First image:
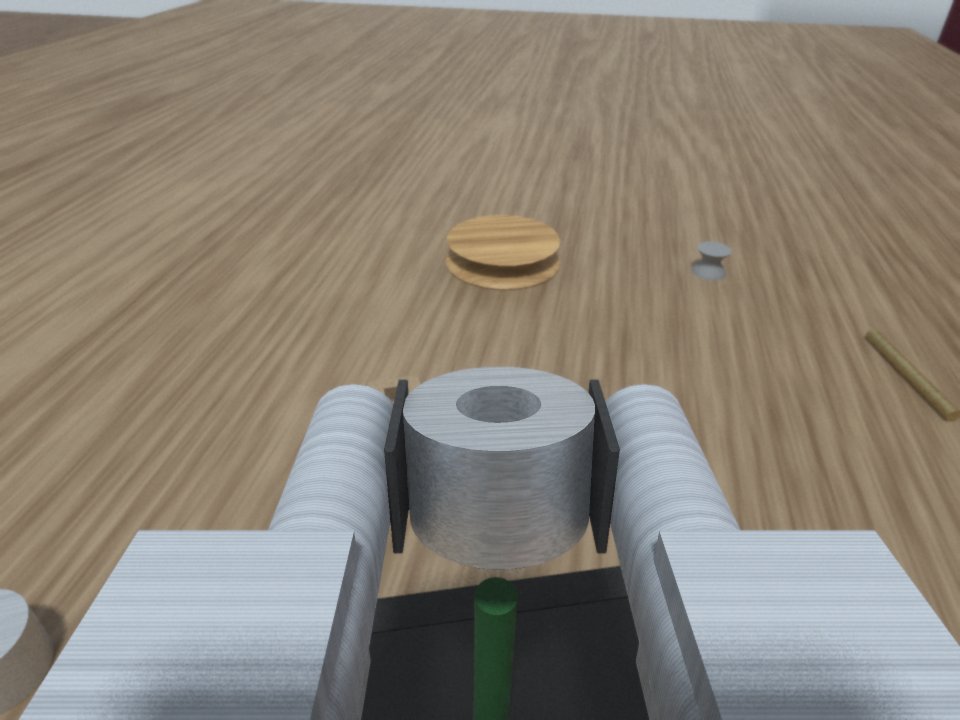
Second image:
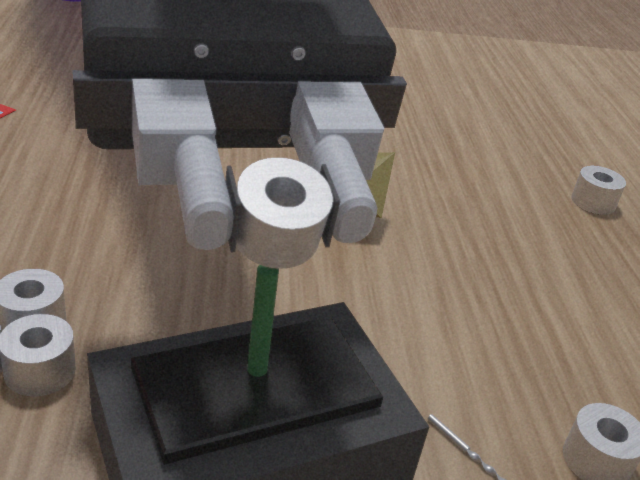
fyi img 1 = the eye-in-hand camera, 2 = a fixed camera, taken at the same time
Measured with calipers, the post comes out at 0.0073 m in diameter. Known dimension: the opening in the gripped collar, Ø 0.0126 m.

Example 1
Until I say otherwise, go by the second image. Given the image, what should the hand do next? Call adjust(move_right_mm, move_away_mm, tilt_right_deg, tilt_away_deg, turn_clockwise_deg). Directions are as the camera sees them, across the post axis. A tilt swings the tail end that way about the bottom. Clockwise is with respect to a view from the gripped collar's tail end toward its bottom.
adjust(-0.9, 3.5, -5, 14, 0)
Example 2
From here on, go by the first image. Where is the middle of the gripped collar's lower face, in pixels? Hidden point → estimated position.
[499, 511]
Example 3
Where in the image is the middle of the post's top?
[496, 595]
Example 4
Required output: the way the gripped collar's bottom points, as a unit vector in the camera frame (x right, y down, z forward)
[0.02, 0.93, 0.37]
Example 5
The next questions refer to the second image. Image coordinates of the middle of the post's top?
[268, 269]
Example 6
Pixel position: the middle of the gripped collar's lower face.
[274, 233]
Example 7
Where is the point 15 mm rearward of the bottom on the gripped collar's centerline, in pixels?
[283, 201]
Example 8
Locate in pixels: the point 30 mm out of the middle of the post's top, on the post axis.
[276, 192]
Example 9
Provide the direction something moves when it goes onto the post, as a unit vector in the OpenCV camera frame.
[-0.12, 0.81, 0.58]
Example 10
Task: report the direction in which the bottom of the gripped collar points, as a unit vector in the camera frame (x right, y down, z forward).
[-0.21, 0.63, 0.74]
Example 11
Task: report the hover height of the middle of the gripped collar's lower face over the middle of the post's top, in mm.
17.3 mm
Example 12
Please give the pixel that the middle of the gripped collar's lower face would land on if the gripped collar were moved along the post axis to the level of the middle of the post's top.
[270, 276]
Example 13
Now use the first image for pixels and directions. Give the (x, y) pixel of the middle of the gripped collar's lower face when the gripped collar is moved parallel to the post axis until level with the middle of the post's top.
[496, 577]
